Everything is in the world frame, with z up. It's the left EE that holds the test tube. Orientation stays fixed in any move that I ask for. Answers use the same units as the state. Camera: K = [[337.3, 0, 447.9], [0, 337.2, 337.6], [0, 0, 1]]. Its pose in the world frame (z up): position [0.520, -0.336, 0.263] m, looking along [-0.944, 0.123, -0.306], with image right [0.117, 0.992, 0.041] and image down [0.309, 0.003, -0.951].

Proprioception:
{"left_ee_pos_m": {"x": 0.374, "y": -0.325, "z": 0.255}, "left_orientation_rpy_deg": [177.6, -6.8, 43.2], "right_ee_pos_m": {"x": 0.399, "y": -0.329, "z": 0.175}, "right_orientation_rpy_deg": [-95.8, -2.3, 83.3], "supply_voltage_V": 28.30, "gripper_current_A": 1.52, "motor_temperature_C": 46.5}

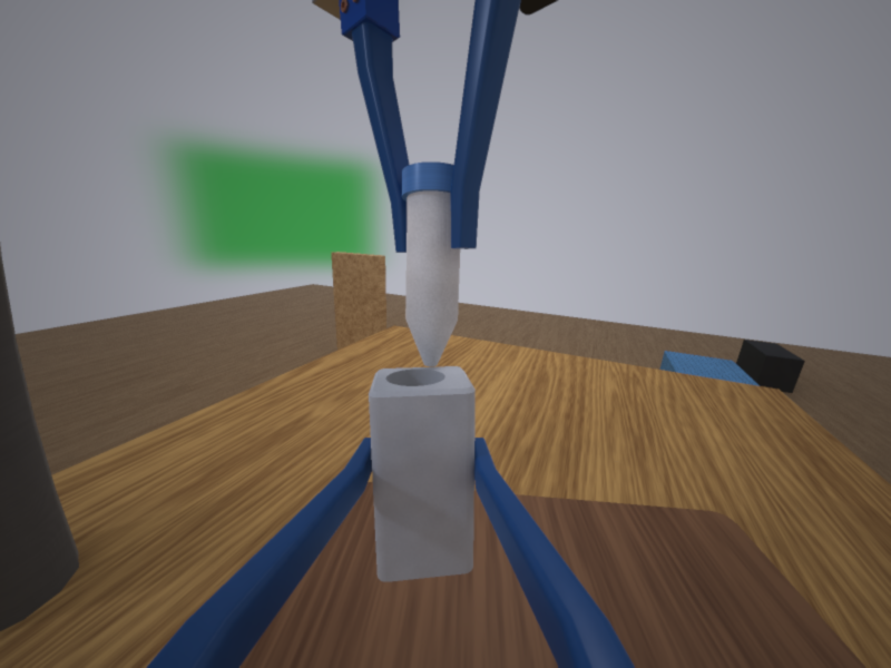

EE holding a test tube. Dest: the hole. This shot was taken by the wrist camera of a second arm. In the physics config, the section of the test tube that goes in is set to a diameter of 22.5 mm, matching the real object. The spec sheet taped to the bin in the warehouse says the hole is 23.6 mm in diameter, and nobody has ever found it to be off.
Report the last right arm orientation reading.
[-95.8, -2.3, 83.3]
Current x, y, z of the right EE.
{"x": 0.399, "y": -0.329, "z": 0.175}
